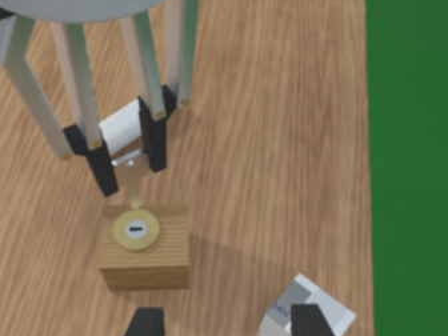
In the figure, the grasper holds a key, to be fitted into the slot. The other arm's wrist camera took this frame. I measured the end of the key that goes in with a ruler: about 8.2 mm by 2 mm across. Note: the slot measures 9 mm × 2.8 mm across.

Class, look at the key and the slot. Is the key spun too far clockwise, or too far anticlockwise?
anticlockwise
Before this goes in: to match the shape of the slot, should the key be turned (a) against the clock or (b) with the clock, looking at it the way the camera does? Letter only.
b
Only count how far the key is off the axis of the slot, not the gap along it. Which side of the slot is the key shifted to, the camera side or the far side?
The far side, 6.1 mm.
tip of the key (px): [137, 206]
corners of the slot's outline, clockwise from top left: [129, 227], [142, 227], [142, 230], [129, 231]
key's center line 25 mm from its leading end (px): [133, 184]
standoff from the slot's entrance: 1.79 cm
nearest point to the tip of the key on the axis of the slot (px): [133, 215]
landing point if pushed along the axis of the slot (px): [140, 220]
